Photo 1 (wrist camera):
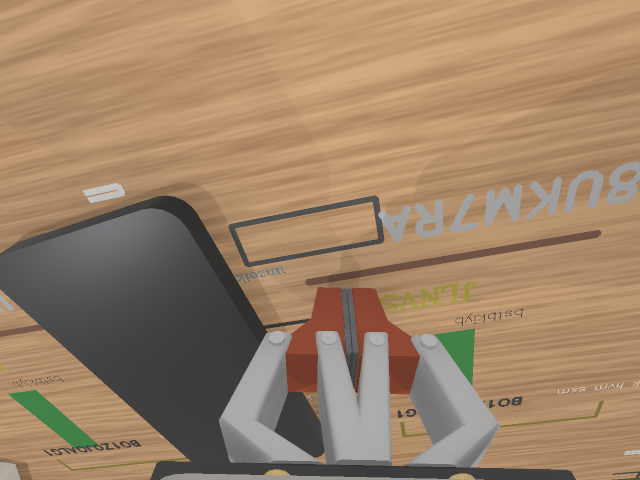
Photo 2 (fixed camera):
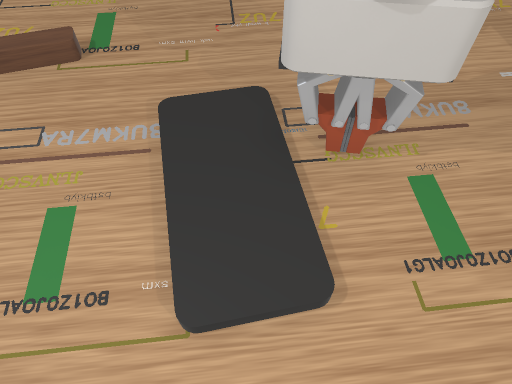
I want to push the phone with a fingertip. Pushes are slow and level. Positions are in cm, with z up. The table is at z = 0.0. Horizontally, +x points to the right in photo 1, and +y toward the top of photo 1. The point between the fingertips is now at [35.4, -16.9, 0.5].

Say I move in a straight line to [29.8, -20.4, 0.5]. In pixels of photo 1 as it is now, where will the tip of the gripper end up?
[215, 364]

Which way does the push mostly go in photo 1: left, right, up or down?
left

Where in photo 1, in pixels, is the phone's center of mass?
[197, 373]

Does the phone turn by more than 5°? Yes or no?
No
